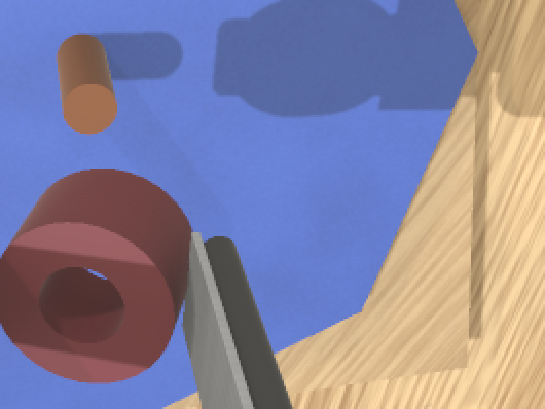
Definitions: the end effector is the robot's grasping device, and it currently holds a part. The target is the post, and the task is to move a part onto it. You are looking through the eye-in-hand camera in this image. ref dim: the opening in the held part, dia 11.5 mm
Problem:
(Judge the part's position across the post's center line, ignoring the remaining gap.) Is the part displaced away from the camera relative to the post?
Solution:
Yes
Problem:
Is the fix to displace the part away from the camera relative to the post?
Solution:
No
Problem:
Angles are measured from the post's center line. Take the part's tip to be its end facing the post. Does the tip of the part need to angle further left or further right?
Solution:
Further left
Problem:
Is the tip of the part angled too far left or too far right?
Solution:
Too far right
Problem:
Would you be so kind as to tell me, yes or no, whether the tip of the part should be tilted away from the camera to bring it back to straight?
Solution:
No
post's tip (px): (89, 109)
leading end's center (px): (111, 245)
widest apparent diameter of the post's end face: 55 px
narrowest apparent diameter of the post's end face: 50 px
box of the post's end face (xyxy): [62, 83, 117, 134]
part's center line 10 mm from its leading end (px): (93, 281)
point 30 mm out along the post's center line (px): (103, 190)
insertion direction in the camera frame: [0.00, -0.51, 0.86]
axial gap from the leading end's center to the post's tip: 44.5 mm
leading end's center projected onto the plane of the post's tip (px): (89, 114)
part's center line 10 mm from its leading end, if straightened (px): (117, 284)
